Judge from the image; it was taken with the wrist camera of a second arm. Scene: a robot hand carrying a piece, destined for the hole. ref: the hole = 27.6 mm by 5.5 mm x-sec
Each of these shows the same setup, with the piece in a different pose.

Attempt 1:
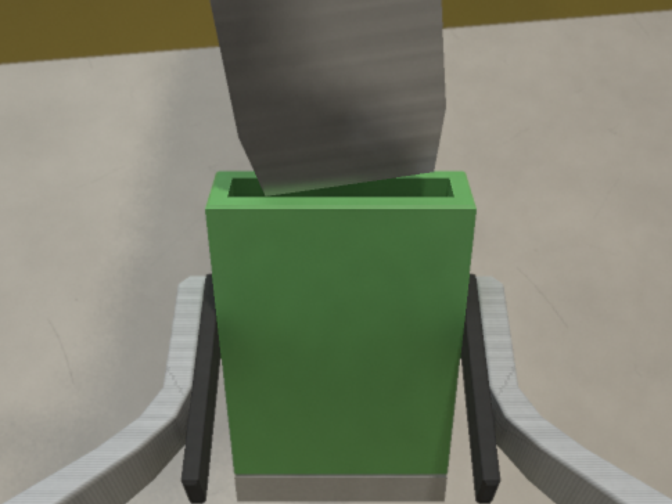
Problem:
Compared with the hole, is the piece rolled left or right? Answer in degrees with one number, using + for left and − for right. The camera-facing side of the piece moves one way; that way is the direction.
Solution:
-4
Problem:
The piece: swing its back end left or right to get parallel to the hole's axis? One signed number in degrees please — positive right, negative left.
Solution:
7
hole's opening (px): [340, 187]
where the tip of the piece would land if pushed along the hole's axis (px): [349, 192]

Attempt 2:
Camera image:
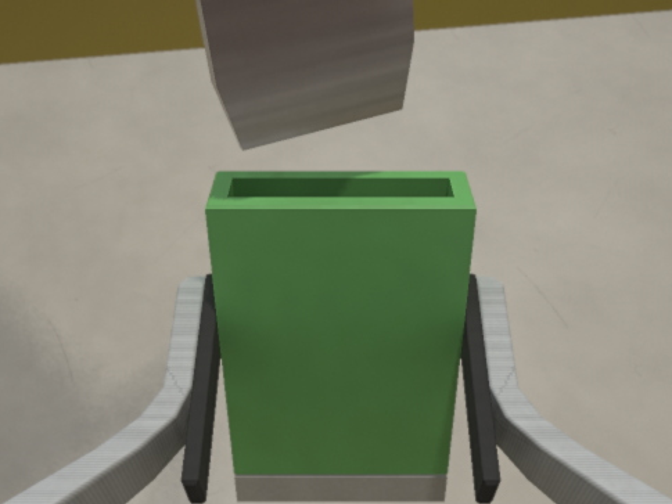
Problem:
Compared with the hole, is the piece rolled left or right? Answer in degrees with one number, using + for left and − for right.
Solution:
-24
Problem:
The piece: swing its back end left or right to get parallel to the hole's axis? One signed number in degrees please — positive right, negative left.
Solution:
5
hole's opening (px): [340, 187]
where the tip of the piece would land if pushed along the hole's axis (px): [324, 187]

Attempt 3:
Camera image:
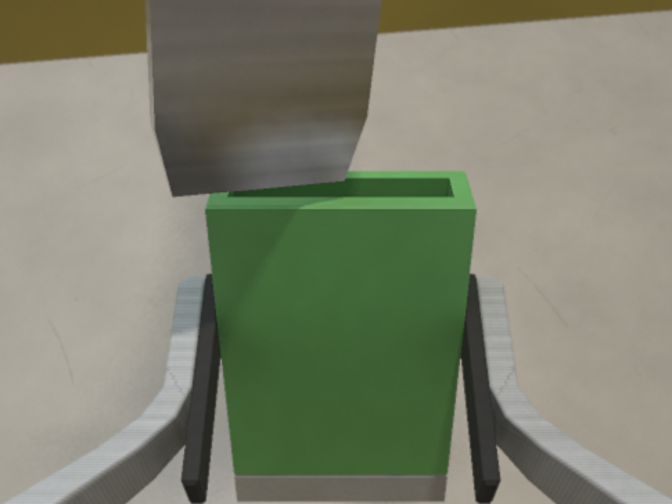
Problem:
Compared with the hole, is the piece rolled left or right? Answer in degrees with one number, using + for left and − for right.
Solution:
-23
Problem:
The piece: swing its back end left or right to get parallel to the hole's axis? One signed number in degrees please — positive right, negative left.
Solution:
-6
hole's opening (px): [340, 187]
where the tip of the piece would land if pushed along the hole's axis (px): [262, 214]

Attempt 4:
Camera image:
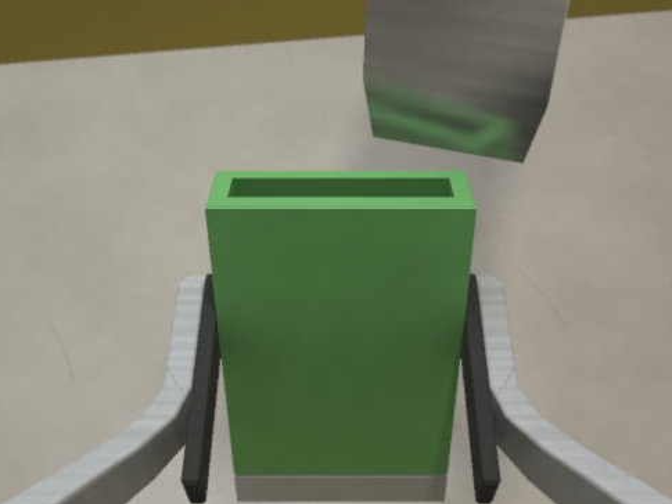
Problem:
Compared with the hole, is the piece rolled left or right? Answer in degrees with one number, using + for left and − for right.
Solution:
20
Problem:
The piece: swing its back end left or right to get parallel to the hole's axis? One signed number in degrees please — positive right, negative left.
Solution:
-2
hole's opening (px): [340, 187]
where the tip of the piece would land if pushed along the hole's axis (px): [446, 155]
